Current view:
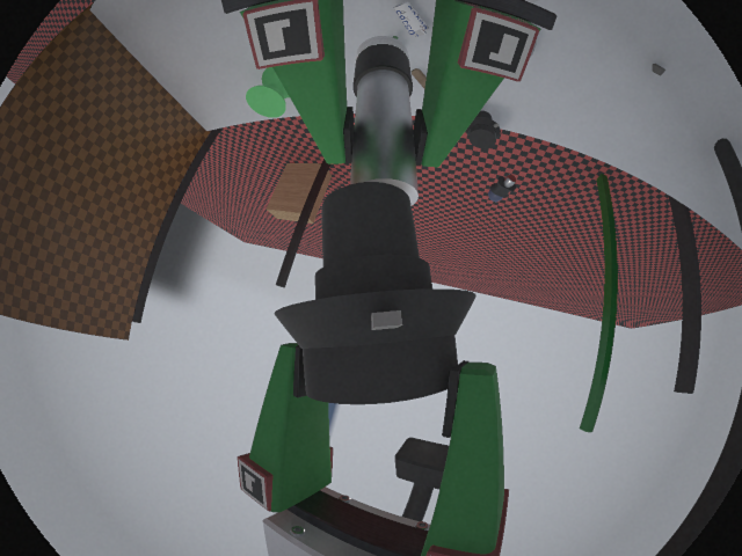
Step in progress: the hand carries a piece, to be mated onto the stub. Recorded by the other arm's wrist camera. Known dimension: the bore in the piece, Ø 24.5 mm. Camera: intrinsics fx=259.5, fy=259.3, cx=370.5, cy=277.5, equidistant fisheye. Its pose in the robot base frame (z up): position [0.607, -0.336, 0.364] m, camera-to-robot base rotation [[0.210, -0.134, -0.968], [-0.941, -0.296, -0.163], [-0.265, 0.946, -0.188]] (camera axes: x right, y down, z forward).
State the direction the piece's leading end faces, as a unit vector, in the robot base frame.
[-0.13, 0.33, -0.94]
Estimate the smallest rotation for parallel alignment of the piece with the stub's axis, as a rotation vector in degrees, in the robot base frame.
[-5, -4, -1]
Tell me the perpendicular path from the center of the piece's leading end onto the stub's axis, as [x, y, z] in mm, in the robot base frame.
[-0.4, -6.0, -1.4]
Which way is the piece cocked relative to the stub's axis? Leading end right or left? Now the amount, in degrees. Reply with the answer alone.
left, 6°
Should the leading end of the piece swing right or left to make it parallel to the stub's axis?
right
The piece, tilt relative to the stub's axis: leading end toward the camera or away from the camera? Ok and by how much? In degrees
away, 3°
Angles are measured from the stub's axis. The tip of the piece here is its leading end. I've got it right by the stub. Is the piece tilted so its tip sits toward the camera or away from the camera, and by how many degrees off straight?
Tip away from the camera, 3°
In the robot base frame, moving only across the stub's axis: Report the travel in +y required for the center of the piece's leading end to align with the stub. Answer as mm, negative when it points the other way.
-6.0
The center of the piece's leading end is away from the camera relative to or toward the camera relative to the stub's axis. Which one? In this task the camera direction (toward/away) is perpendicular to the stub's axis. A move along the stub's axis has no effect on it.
toward
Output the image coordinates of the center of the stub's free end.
(383, 197)
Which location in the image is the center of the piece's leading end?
(366, 206)
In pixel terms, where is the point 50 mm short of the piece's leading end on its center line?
(380, 364)
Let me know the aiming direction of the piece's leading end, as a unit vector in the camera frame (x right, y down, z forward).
[-0.09, -0.96, 0.25]
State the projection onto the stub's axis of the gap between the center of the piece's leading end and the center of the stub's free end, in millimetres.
4.8 mm
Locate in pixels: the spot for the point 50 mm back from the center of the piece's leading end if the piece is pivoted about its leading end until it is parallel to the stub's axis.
(362, 363)
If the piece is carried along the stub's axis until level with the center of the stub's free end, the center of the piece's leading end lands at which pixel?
(366, 194)
